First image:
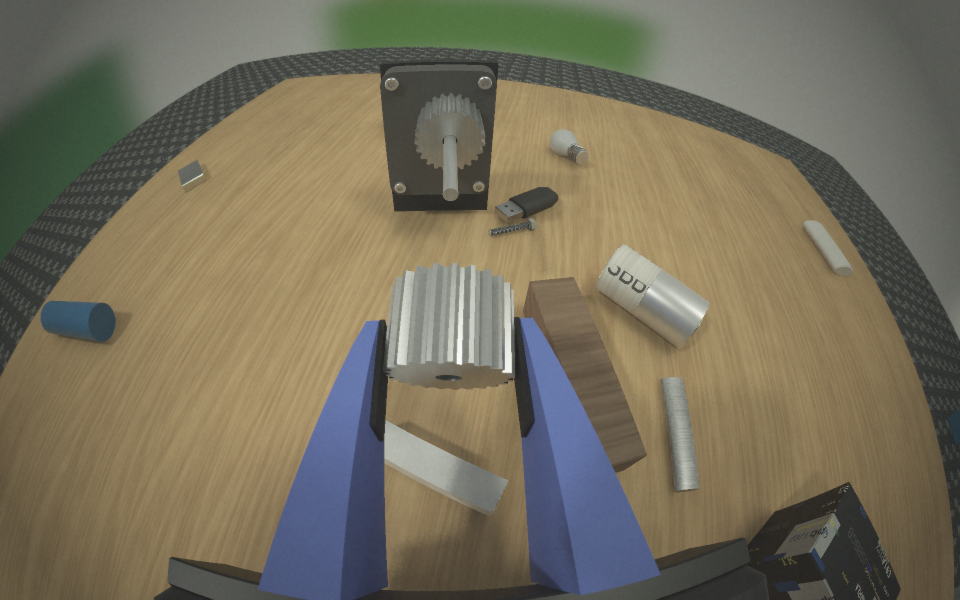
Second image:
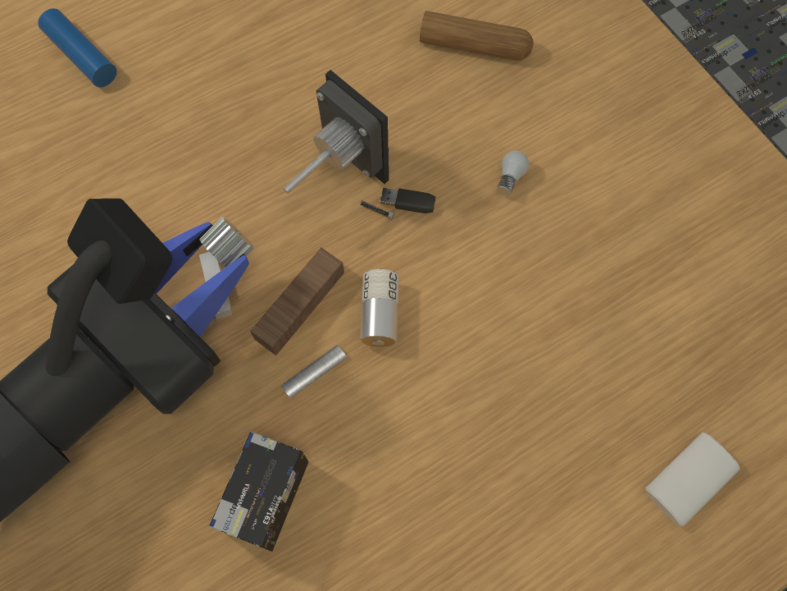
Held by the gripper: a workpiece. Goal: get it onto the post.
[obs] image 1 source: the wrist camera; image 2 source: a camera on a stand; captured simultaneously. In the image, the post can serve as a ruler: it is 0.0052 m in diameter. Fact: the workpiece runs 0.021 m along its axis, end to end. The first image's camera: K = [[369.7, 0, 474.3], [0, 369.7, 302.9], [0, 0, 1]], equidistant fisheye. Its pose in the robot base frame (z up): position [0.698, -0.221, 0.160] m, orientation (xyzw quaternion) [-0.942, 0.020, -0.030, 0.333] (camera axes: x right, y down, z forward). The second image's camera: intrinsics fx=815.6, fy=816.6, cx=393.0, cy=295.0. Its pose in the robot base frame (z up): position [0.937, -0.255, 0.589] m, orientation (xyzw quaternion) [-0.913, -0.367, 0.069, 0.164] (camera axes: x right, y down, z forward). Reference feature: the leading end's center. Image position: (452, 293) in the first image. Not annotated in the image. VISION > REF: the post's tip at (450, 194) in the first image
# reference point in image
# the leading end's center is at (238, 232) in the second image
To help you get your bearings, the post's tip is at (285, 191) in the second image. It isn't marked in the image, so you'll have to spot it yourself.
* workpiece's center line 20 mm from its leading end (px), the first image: (449, 372)
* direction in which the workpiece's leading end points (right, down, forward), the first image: [0.02, -0.92, 0.40]
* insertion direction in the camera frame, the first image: [-0.06, -0.78, 0.63]
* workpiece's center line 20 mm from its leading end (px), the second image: (217, 253)
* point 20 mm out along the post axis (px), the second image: (264, 210)
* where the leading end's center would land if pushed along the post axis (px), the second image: (285, 190)
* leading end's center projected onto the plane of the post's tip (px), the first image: (450, 192)

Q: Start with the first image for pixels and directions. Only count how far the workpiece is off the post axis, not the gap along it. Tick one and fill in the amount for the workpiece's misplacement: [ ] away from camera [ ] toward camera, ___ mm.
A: Toward camera, 1 mm

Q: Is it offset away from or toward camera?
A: Toward

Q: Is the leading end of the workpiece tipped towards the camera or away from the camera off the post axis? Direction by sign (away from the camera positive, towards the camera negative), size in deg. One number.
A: -15

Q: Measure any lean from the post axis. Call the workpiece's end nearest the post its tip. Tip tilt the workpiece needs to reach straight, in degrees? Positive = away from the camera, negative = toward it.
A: +15°

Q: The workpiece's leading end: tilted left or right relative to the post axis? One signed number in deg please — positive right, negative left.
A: 4
